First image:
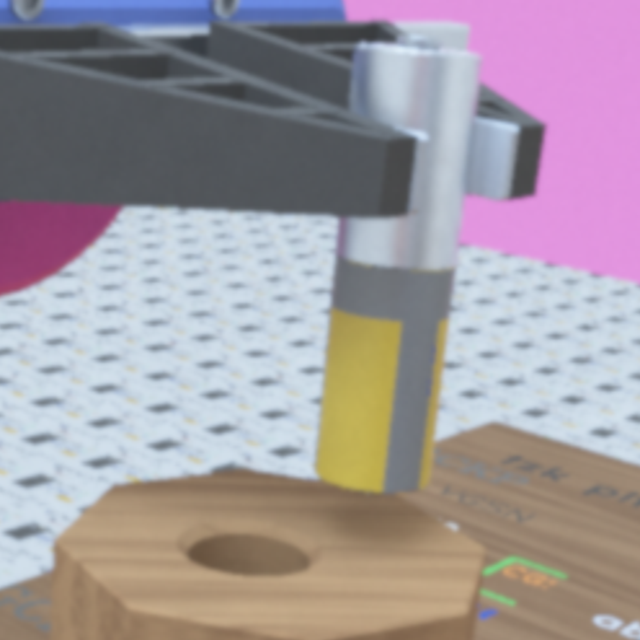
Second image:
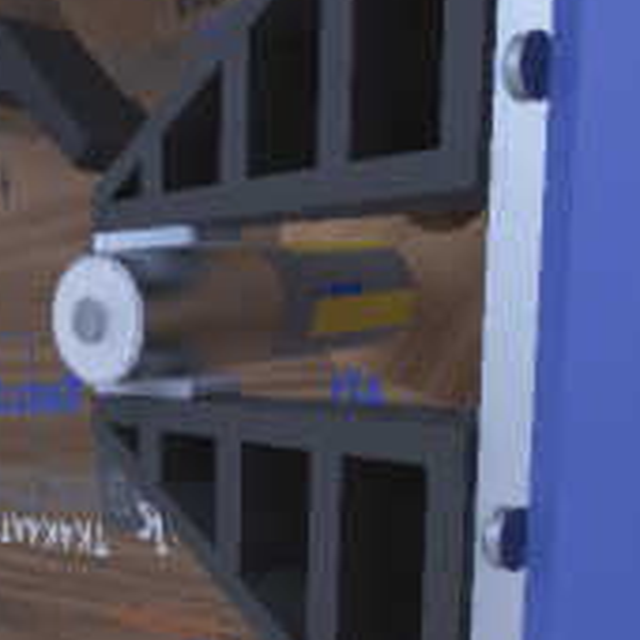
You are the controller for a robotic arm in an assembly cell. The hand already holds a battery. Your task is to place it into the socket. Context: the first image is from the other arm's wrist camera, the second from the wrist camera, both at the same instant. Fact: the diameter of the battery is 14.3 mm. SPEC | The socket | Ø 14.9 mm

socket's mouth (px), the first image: (249, 547)
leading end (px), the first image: (371, 478)
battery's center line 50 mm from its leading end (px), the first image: (419, 48)
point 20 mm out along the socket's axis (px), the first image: (263, 386)
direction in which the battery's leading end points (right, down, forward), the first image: [-0.08, 0.94, 0.33]
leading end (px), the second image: (367, 292)
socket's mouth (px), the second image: (438, 176)
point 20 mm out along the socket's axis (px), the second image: (342, 171)
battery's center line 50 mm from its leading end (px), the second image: (93, 320)
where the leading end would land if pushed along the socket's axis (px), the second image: (401, 291)
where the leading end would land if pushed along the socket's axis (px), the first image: (364, 535)
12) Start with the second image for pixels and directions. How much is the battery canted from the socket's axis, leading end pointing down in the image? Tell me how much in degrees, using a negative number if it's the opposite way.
-2
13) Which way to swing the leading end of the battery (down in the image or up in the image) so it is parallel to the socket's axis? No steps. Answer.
down
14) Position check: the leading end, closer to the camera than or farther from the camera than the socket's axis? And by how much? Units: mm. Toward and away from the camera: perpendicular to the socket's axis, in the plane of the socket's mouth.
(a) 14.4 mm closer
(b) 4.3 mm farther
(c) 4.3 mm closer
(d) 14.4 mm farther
b
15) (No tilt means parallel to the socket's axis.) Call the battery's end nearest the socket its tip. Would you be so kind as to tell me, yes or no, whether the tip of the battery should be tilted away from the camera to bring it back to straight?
No
